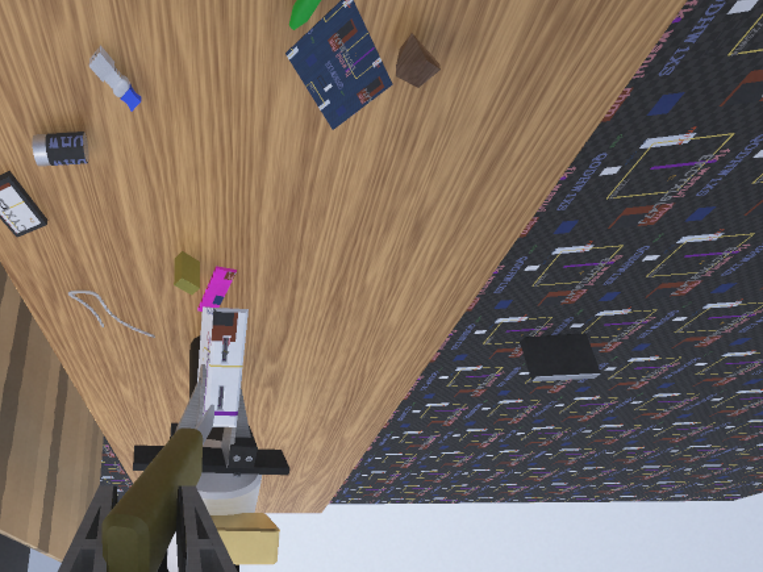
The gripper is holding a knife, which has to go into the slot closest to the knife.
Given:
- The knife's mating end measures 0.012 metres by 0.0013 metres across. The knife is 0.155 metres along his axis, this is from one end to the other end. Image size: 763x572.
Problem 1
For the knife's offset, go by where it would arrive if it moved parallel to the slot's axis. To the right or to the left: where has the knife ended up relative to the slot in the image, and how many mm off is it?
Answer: To the left, 7.6 mm
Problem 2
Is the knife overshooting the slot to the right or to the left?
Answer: left
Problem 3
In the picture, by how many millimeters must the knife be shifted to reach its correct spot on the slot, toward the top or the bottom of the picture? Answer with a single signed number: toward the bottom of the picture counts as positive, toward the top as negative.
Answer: -3.1 mm
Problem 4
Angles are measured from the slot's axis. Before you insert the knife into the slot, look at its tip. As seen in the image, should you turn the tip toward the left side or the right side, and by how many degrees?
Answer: The left side, 15 degrees
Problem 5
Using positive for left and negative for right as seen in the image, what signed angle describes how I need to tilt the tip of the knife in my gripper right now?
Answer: 15°
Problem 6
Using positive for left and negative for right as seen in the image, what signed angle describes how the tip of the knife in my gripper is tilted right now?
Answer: -15°
